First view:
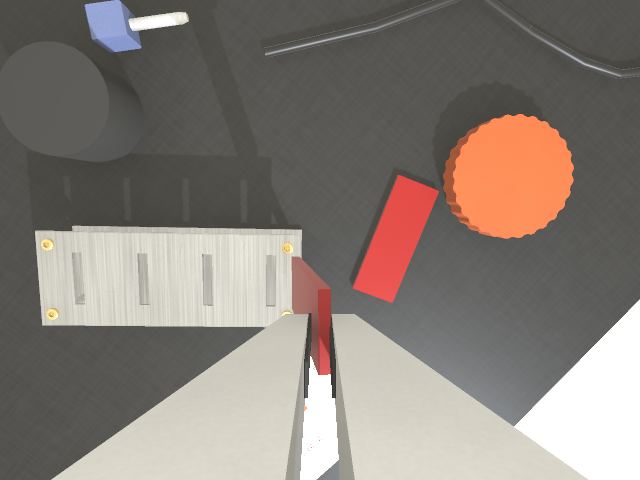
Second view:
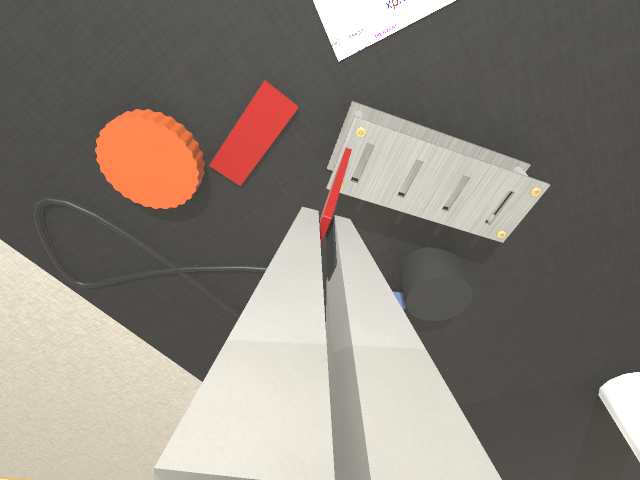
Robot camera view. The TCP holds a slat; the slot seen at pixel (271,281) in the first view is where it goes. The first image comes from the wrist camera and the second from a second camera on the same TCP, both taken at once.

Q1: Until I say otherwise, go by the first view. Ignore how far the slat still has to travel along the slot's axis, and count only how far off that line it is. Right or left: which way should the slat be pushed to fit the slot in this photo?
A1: It should be pushed to the left.

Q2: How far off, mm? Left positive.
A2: -11 mm

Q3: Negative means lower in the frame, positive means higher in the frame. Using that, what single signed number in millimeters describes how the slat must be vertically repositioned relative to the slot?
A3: -1 mm

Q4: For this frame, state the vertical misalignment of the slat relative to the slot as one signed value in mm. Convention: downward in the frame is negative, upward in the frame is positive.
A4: +1 mm

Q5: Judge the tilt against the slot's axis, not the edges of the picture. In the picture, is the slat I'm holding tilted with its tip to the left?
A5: Yes

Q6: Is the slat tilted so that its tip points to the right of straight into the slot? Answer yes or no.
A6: no

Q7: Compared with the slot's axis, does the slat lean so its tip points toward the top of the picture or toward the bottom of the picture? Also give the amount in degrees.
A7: 2° down

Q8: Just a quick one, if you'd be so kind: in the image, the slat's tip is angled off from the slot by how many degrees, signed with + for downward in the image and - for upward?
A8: +2°

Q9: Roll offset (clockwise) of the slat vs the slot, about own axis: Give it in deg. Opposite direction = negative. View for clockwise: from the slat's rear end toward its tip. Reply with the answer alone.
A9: -1
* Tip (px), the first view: x=295, y=282
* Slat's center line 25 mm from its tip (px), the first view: x=304, y=297
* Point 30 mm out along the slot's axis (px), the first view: x=261, y=301
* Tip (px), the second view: x=341, y=167
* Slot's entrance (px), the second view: x=362, y=163
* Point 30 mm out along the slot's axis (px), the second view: x=366, y=193
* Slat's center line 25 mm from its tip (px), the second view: x=333, y=192
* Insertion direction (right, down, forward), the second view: [0.03, -0.61, 0.79]
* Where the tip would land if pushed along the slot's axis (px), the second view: x=341, y=160
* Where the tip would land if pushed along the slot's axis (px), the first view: x=296, y=277
